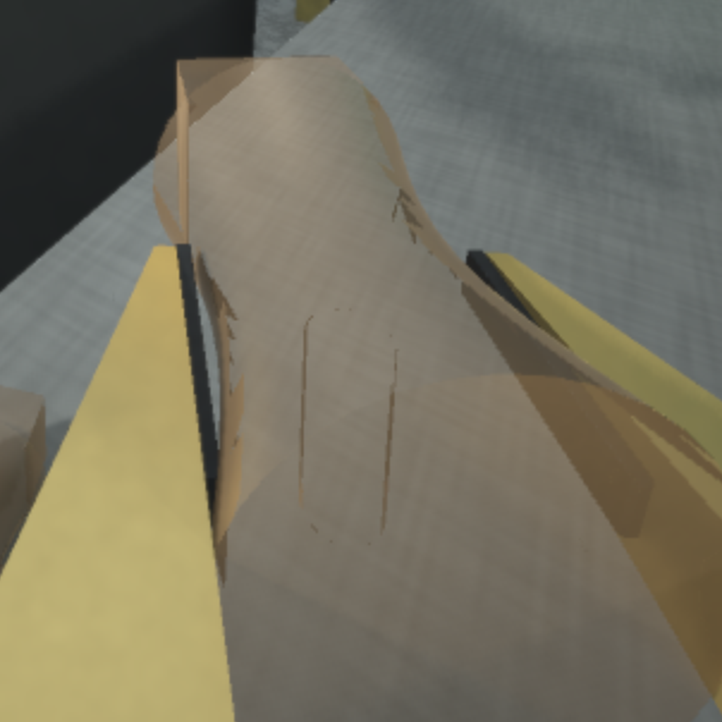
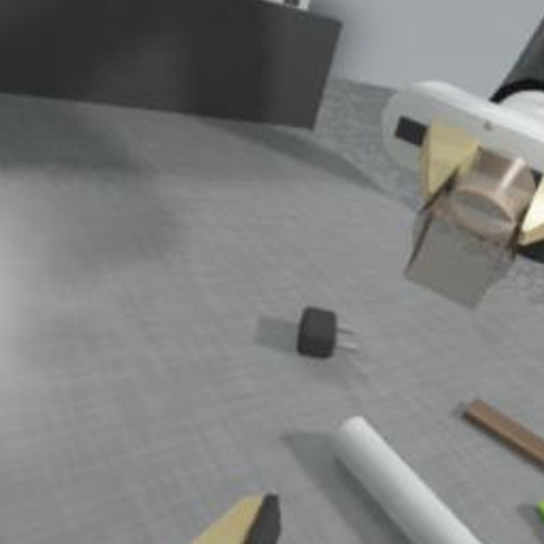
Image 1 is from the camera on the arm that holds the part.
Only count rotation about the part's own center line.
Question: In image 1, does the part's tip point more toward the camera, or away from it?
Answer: away
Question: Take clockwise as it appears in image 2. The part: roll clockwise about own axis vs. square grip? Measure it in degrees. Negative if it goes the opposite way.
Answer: 2
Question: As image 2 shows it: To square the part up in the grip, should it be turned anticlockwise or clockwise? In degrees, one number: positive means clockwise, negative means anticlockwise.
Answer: -2
